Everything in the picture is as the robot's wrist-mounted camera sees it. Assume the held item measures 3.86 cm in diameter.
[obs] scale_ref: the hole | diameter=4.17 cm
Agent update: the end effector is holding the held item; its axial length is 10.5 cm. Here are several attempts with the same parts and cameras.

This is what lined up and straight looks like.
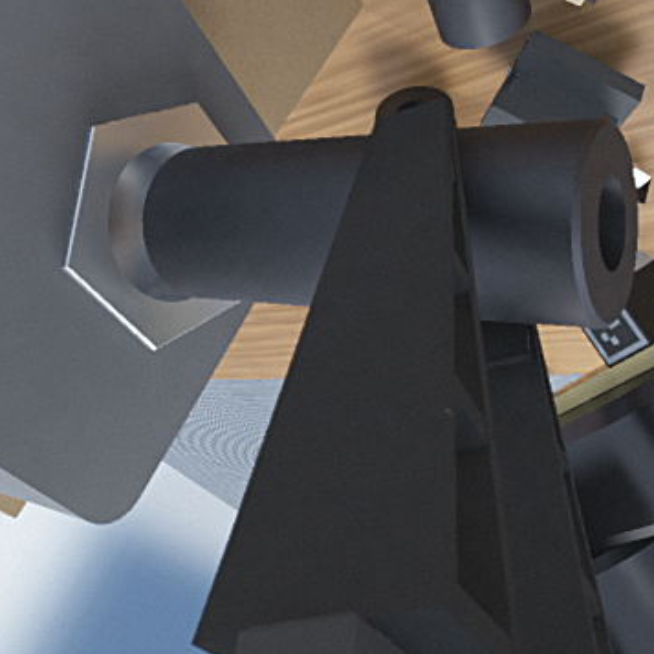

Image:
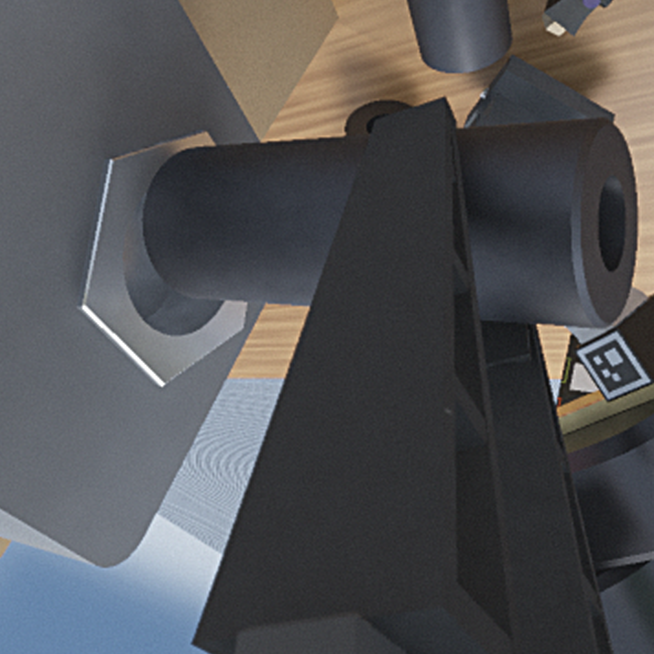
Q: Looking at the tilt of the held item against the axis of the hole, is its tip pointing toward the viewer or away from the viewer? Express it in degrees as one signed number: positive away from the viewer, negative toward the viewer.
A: 7
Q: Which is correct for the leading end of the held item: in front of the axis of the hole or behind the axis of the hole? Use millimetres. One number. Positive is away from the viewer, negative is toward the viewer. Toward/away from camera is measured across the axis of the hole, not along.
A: 1
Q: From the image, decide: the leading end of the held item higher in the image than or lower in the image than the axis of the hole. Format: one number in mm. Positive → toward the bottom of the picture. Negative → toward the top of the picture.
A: -8
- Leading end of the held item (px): (205, 222)

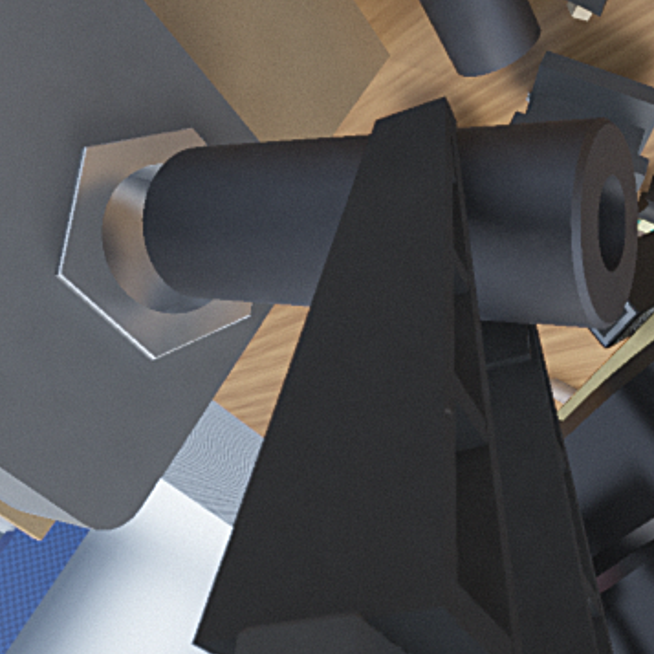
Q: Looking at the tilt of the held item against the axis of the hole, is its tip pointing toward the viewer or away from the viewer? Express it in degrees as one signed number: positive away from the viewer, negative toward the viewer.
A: -7
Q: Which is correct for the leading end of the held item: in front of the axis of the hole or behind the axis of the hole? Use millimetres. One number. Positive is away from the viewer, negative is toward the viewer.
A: -3
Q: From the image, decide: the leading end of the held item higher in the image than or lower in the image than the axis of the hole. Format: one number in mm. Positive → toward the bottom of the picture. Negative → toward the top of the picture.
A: -2
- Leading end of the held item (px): (205, 222)

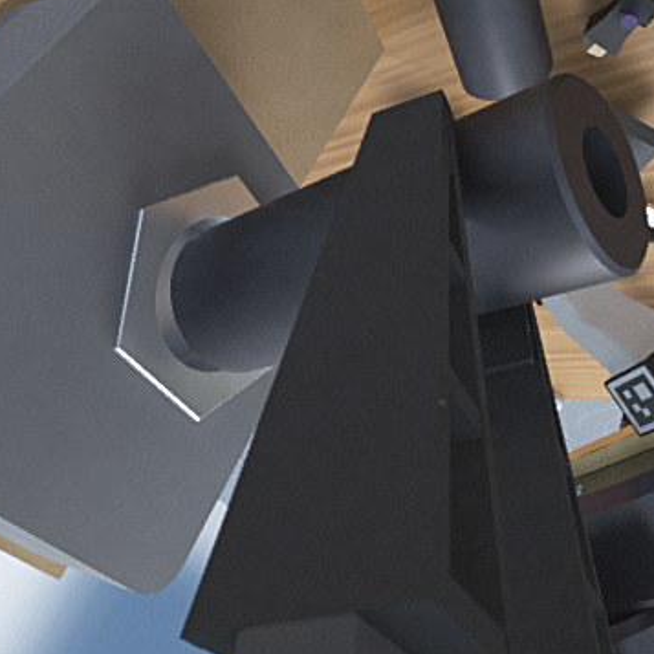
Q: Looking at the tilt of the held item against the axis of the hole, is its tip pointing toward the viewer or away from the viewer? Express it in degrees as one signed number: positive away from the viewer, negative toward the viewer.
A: 7
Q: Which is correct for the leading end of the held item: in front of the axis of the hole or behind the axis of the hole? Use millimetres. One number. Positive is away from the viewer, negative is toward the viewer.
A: -2
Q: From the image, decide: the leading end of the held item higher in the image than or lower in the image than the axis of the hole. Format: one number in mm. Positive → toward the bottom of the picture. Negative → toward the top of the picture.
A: 1
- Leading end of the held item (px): (235, 298)
